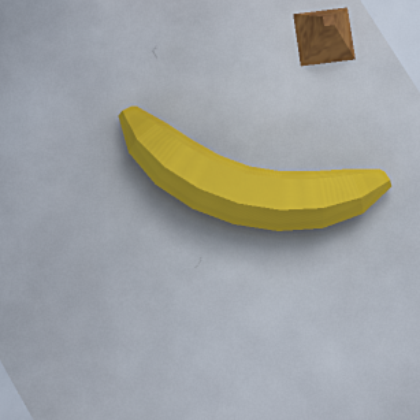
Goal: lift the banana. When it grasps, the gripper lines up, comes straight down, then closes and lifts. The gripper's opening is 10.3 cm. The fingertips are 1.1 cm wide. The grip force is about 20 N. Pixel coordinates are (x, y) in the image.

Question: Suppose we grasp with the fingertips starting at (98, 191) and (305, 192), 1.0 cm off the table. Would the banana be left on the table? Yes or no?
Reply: Yes
